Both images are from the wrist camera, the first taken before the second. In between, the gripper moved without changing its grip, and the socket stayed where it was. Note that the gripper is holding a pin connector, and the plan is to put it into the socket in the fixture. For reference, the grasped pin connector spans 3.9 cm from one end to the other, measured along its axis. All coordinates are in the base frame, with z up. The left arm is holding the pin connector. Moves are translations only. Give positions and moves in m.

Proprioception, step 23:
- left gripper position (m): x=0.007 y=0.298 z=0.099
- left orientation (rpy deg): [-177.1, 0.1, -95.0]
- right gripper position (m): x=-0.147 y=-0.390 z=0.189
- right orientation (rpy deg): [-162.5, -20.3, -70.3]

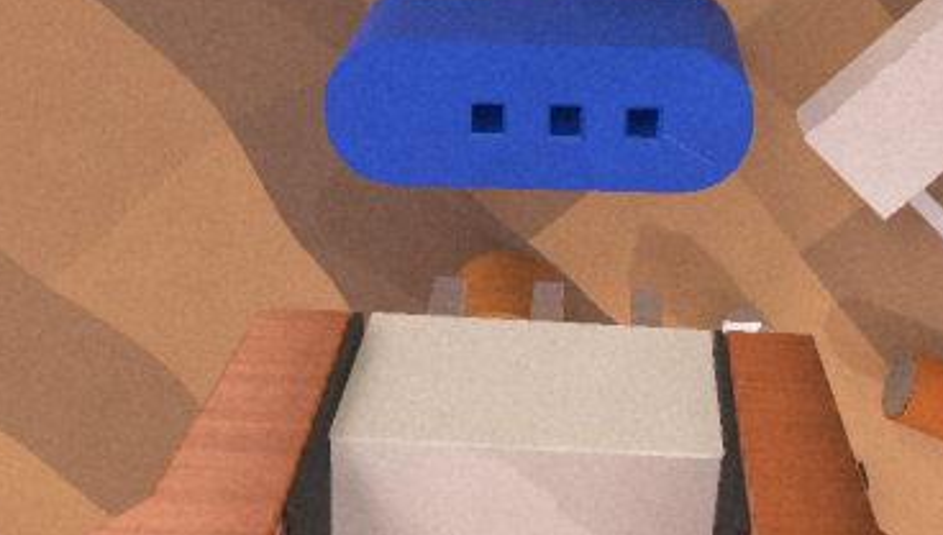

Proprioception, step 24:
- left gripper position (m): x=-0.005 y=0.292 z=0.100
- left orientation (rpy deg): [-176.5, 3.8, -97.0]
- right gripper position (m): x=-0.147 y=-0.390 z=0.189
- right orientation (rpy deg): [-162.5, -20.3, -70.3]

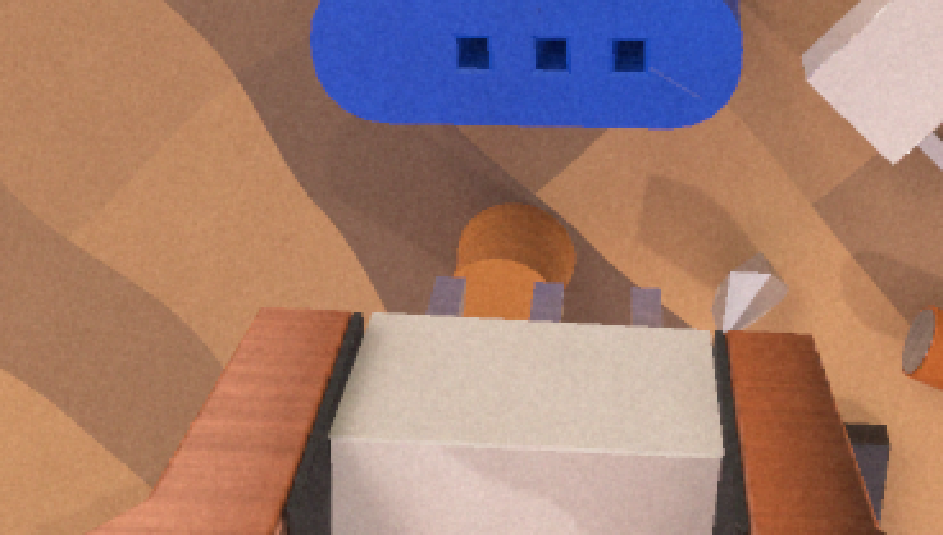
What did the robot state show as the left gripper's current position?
x=-0.005 y=0.292 z=0.100
